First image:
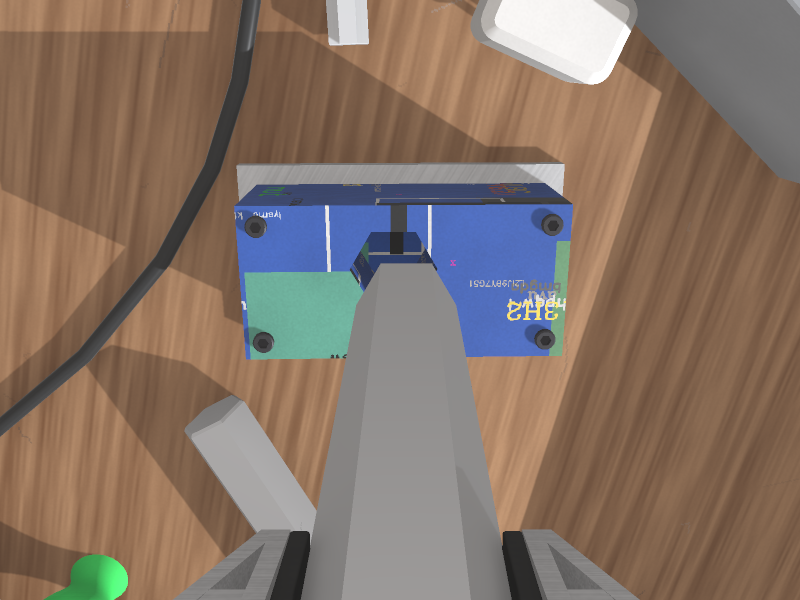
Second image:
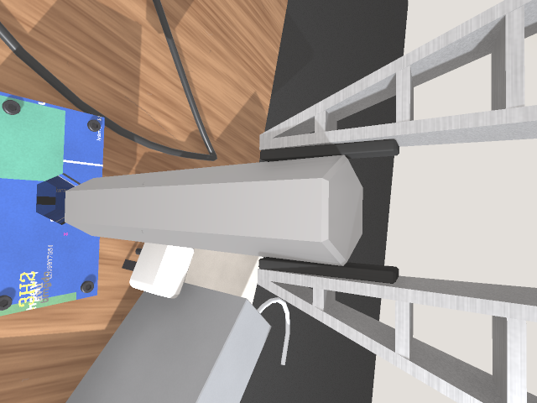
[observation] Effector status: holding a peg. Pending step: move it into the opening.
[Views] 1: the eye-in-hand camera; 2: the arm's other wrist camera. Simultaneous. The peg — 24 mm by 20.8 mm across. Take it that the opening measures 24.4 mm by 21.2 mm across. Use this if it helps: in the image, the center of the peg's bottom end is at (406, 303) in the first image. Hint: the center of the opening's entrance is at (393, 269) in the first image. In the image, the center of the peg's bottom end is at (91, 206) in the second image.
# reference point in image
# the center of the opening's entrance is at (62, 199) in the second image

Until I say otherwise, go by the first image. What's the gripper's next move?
Shift the peg 0.0026 m left and 0.0009 m towards the camera. Then guide it straight in.
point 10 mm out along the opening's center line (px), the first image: (394, 279)
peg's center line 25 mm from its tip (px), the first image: (406, 344)
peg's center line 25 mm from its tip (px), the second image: (124, 207)
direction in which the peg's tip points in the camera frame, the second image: [-0.81, 0.00, 0.58]
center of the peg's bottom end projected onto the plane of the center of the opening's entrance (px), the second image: (60, 204)
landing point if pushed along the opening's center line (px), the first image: (403, 271)
